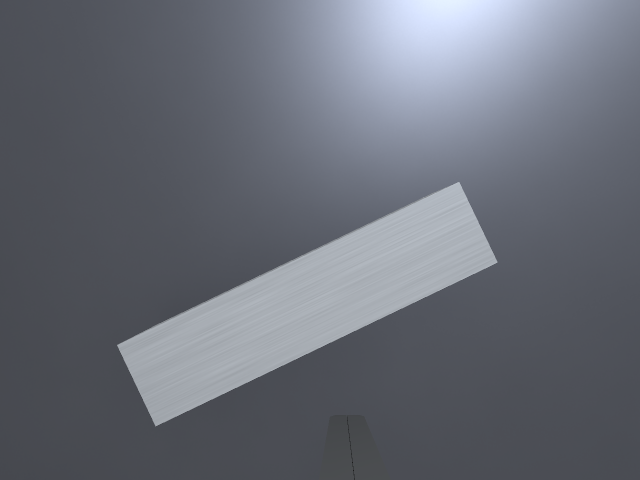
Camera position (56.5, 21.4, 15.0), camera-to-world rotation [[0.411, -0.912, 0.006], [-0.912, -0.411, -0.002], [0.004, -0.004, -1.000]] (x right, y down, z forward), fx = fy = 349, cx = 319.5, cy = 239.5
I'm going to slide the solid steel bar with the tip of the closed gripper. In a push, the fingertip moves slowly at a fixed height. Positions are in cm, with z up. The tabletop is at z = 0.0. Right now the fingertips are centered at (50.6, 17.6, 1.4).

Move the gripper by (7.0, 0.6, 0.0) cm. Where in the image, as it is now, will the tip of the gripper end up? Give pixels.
(405, 247)

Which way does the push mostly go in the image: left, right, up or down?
up

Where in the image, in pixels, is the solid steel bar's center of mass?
(309, 296)

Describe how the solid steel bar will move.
It slides, and turns counterclockwise by about 15° (seen from above).

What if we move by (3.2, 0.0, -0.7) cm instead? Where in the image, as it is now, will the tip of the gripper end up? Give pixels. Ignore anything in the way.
(377, 339)

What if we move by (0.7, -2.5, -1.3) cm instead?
(404, 411)
